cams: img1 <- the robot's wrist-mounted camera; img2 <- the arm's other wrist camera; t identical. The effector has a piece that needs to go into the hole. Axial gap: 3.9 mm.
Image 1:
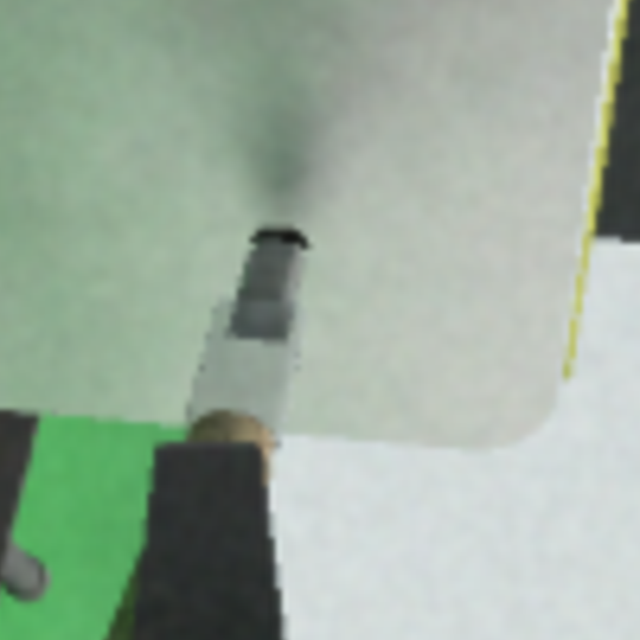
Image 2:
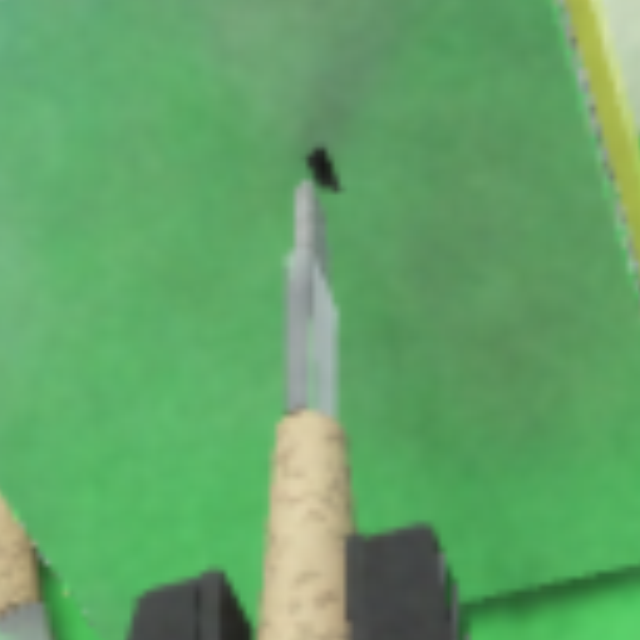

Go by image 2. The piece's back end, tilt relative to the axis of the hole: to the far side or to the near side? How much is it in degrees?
far side, 2°
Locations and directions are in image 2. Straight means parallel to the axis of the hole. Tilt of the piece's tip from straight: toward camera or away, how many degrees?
Toward, 2°
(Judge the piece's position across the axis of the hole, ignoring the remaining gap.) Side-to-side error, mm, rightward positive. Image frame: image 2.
-1 mm
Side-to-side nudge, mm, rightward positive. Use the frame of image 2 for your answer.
1 mm
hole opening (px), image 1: (279, 237)
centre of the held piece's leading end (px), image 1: (277, 249)
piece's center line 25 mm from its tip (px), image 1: (238, 408)
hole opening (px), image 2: (322, 171)
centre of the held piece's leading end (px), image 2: (309, 201)
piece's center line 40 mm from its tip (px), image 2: (312, 540)
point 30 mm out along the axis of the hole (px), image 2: (333, 401)
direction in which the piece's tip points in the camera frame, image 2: [-0.02, -0.78, 0.62]
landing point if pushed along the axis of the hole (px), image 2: (308, 173)
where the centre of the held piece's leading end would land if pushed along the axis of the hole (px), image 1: (281, 225)
